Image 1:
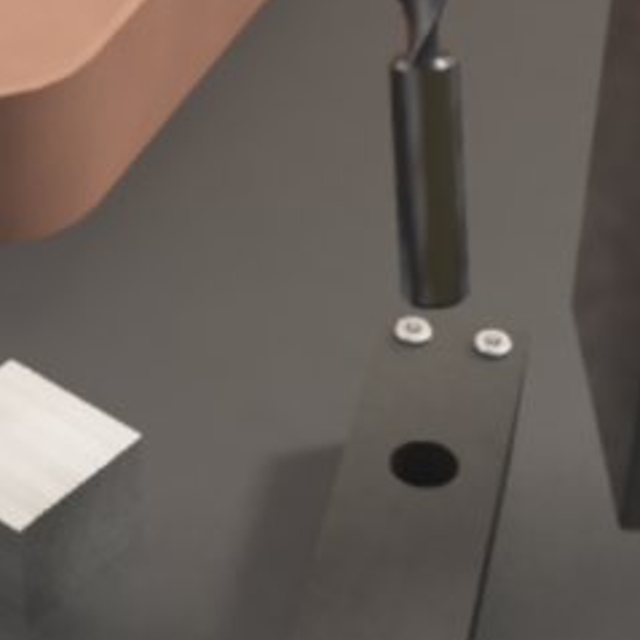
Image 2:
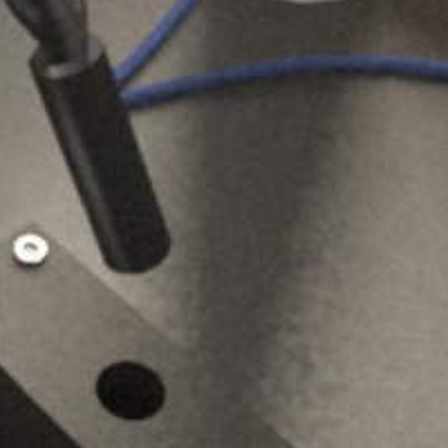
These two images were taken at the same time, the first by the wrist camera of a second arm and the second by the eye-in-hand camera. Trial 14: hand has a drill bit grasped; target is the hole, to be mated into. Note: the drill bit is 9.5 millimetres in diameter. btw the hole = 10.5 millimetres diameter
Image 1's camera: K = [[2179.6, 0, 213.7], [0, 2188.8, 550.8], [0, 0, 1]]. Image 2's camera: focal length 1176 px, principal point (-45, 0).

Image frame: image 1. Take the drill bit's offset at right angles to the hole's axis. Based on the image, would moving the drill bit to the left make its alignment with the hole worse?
Yes
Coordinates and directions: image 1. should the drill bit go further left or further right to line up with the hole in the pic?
further right
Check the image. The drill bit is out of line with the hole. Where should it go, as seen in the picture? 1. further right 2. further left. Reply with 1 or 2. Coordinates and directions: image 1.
1
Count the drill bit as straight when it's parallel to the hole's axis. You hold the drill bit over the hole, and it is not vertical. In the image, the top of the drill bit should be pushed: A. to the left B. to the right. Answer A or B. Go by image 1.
B
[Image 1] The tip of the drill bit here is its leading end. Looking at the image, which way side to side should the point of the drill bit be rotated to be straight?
Left
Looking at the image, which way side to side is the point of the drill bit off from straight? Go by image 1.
Right
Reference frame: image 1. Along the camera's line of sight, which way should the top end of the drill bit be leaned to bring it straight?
Toward the camera
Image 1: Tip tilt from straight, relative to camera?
19.2° toward the camera.
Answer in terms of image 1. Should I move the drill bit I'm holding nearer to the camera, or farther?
I should move it nearer.
